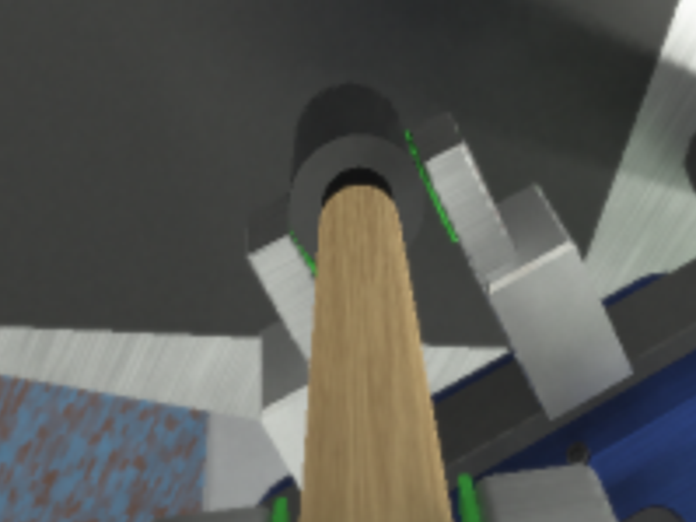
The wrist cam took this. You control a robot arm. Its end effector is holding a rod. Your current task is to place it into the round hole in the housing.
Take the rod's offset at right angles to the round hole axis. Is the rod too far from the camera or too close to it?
Too close to the camera, by 4.9 mm.
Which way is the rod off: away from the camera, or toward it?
toward
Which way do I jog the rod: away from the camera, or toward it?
away
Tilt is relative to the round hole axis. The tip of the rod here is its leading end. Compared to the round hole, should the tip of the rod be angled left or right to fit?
Left.
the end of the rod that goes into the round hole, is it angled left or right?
right
